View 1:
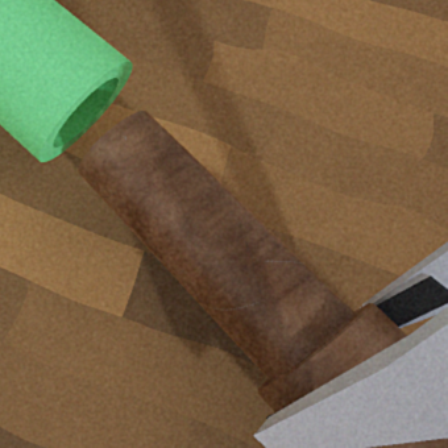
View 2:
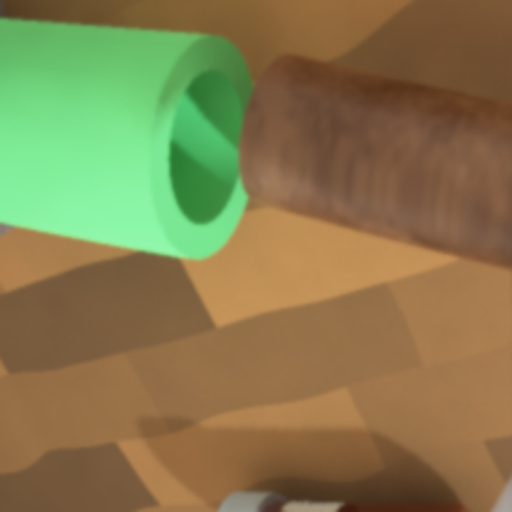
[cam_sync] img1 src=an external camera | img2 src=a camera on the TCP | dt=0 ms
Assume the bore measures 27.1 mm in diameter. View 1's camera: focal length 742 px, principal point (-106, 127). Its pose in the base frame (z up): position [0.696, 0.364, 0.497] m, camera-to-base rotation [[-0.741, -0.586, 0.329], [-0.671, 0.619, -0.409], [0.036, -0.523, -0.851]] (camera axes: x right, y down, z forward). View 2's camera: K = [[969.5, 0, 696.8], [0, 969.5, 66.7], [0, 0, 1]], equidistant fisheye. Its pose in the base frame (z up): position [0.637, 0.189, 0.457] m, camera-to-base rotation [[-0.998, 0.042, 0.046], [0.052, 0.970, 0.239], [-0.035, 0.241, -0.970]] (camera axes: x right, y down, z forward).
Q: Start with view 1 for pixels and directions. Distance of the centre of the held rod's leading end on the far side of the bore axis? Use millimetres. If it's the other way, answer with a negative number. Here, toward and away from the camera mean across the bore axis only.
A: 6.5
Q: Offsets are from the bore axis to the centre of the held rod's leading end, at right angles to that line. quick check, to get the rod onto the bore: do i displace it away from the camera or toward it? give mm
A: toward the camera, 6.5 mm
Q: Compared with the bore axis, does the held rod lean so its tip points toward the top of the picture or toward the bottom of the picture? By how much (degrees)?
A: Up, 4 degrees
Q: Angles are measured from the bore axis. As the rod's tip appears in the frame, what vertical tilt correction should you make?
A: Tip tilted down
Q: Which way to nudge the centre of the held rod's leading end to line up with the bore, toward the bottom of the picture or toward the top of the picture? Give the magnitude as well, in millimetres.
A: Up, 1.4 mm
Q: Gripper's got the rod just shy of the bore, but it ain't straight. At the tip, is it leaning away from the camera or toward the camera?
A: Away
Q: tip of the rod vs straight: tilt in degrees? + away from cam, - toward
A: +6°
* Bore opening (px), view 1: (85, 113)
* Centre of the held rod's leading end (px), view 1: (113, 143)
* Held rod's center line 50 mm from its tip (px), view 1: (242, 275)
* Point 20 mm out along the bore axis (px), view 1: (138, 159)
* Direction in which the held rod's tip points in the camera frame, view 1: [-0.56, -0.70, 0.45]
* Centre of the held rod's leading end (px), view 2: (275, 129)
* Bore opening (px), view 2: (208, 147)
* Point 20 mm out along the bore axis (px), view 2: (310, 159)
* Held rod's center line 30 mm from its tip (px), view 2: (433, 168)
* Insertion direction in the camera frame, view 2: [-1.00, -0.08, 0.02]
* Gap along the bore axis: 10.7 mm
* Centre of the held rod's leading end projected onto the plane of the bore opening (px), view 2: (223, 123)
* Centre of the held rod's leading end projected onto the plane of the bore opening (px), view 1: (86, 119)
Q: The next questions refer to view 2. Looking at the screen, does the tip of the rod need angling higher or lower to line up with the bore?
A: Lower
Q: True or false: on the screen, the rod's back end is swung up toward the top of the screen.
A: False
